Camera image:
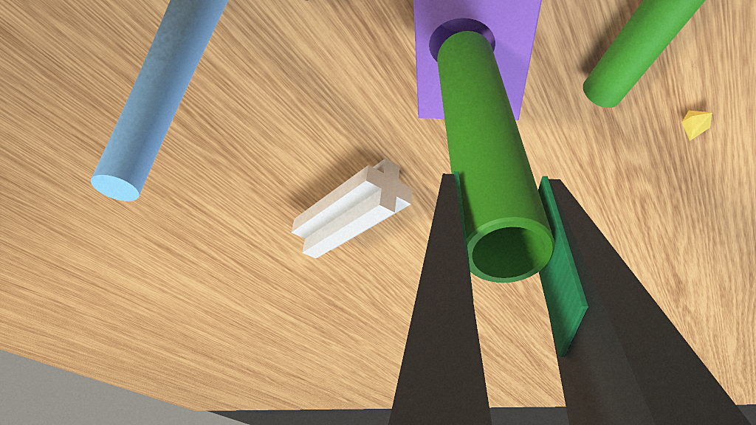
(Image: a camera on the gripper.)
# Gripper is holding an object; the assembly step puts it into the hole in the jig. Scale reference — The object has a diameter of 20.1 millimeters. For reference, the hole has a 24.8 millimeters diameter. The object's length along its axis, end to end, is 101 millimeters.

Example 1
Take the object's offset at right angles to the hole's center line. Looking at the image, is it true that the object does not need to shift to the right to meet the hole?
Yes

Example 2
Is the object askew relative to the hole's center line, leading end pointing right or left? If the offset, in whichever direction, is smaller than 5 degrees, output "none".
left

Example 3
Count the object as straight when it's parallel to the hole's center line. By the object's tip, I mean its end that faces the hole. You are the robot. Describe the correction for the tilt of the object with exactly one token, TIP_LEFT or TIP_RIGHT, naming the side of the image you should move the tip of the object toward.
TIP_RIGHT

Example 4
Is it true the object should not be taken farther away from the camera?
No

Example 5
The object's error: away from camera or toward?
Toward the camera.

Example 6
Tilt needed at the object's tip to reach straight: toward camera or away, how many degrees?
Toward, 18°

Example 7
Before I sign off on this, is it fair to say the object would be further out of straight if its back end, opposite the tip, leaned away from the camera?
No
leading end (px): (465, 58)
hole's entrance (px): (461, 45)
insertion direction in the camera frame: [0.11, -0.85, 0.52]
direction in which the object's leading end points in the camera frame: [0.03, -0.64, 0.76]
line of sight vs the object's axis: 25 degrees
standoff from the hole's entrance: 9.3 mm
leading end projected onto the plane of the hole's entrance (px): (465, 40)
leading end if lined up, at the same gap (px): (461, 62)
